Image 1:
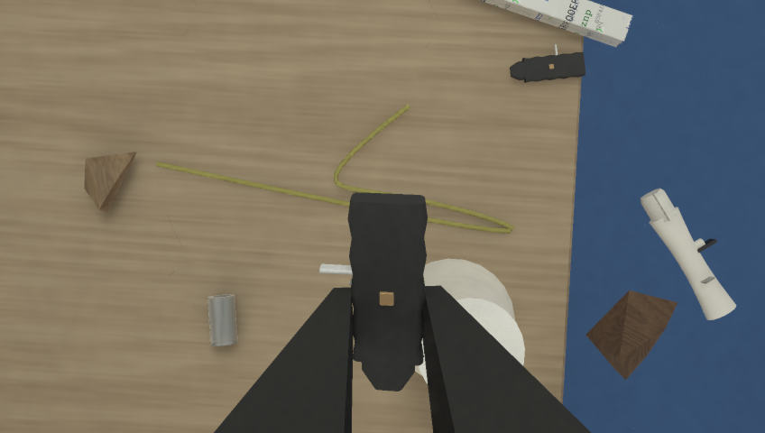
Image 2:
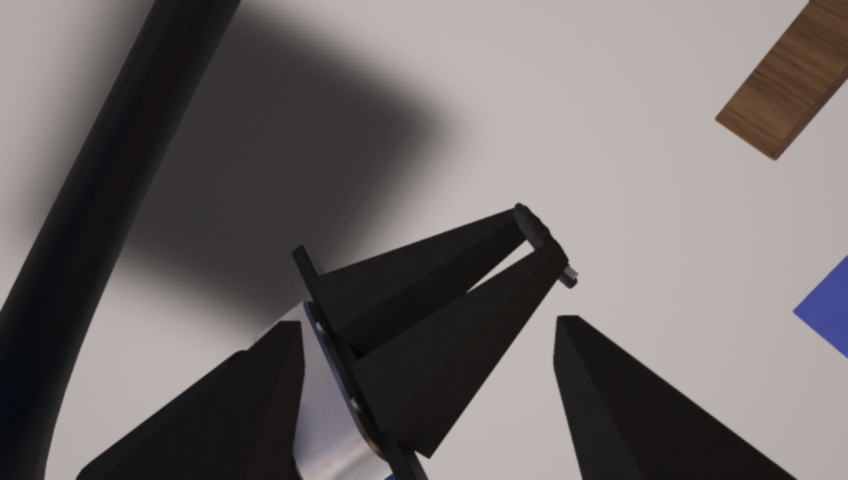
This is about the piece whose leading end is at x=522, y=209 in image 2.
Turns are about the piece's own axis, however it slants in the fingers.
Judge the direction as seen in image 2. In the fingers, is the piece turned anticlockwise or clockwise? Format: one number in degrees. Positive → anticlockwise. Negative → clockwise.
8.2
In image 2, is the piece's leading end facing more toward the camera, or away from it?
Toward
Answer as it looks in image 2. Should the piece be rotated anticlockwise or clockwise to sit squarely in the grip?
Clockwise
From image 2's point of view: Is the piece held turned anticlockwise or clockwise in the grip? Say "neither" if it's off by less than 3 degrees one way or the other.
Anticlockwise
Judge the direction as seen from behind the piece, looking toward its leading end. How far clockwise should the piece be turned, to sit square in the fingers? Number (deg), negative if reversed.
-8.2
